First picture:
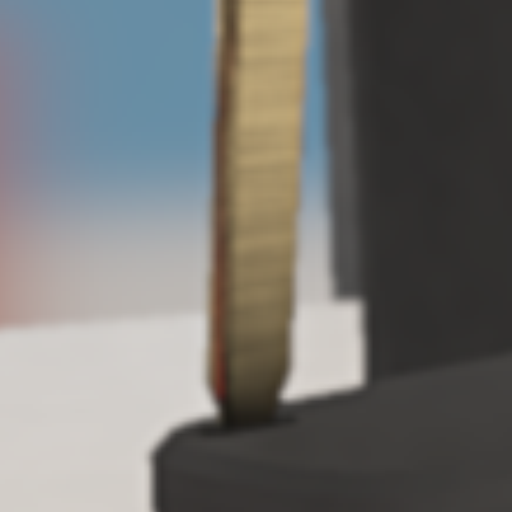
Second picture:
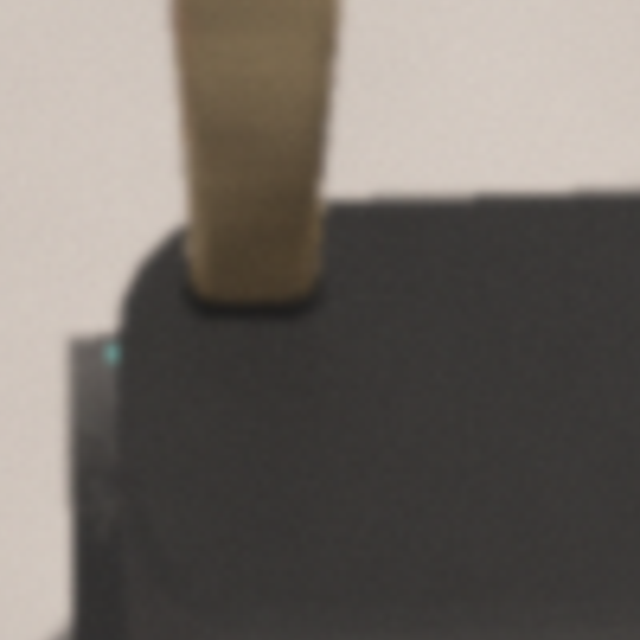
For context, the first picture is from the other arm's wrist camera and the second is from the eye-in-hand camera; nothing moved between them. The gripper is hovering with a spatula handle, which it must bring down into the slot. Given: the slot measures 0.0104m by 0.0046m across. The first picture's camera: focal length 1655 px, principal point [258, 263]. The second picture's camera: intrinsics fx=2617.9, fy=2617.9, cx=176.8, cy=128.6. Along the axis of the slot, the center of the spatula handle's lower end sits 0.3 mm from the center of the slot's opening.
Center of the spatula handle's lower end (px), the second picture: [253, 289]

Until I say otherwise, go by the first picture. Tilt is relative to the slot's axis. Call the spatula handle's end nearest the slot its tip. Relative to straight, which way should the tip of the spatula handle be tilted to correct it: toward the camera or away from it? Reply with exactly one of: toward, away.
toward

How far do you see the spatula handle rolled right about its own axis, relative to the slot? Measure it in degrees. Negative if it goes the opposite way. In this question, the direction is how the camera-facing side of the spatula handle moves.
-2.0
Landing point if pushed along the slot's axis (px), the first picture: [247, 425]
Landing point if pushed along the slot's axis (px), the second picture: [253, 291]
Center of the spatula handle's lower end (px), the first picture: [247, 421]
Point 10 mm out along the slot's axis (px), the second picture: [256, 237]
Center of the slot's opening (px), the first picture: [247, 425]
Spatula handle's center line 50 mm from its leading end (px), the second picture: [255, 83]
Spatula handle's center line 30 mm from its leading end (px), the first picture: [260, 70]

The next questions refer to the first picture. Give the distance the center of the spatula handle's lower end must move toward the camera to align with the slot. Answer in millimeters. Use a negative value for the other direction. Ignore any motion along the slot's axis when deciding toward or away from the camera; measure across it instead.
0.0
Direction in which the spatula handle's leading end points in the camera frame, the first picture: [-0.04, 0.97, 0.22]
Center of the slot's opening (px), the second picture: [253, 290]
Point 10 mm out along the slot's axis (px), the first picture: [242, 309]

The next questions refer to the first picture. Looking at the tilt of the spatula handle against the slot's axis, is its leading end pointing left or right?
Left

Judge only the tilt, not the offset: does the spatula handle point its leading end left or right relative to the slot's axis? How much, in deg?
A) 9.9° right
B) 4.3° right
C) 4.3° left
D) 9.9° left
C
